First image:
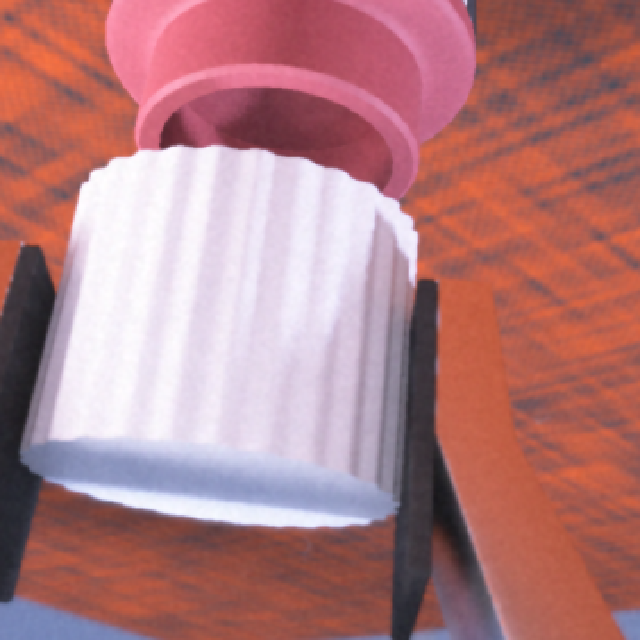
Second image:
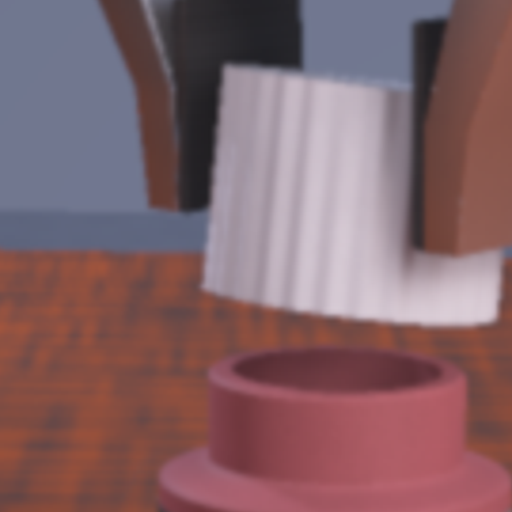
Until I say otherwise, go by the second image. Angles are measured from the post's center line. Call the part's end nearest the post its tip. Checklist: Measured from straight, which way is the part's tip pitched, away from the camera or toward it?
The tip is pitched 5° toward the camera.
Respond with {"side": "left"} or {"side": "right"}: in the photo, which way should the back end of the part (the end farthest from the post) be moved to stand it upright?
{"side": "left"}
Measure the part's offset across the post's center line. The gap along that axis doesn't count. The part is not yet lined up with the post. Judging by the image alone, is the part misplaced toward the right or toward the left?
Toward the right
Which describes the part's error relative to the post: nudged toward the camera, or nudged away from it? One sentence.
It's nudged toward the camera.
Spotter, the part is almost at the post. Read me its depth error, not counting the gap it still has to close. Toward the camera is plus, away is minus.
+1.3 mm
